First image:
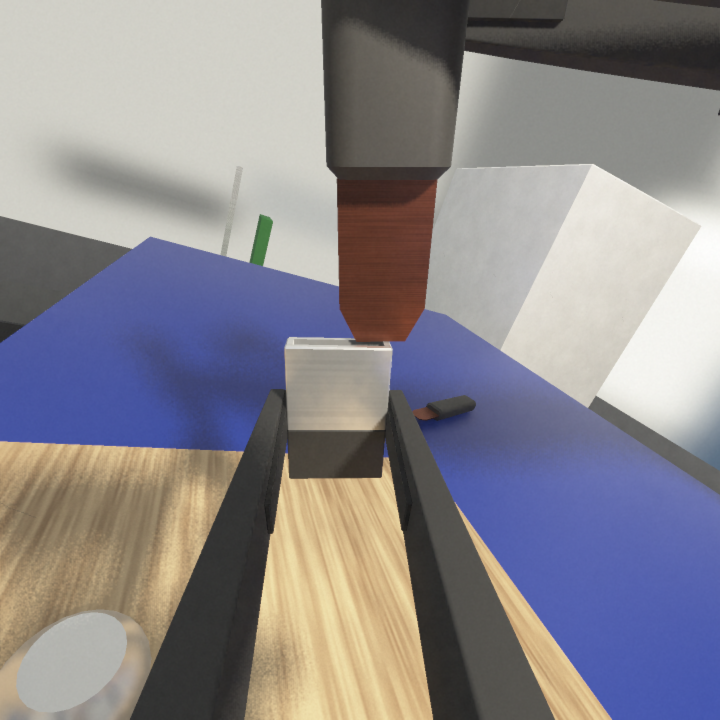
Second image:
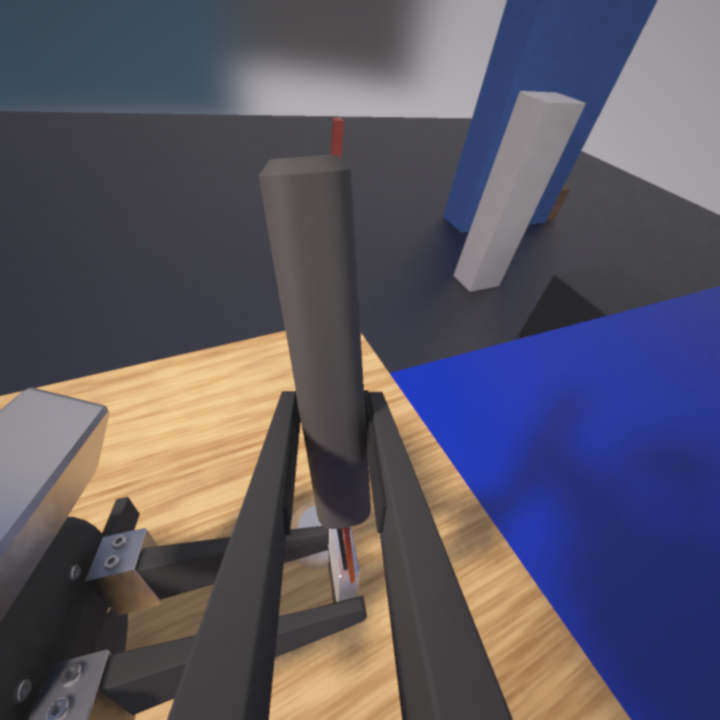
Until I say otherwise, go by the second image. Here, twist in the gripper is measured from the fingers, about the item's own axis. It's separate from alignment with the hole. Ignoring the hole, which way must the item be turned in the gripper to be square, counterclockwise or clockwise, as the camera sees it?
It must be turned clockwise in the gripper.

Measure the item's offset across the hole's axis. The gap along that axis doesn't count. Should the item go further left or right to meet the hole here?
left

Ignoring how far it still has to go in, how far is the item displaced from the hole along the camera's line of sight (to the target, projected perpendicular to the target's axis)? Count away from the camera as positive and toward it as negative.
-9.0 mm

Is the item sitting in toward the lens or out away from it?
in

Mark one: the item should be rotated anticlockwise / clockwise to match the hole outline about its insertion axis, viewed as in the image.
anticlockwise

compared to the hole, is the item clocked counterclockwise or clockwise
clockwise

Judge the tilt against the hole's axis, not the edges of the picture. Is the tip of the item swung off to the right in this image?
Yes.
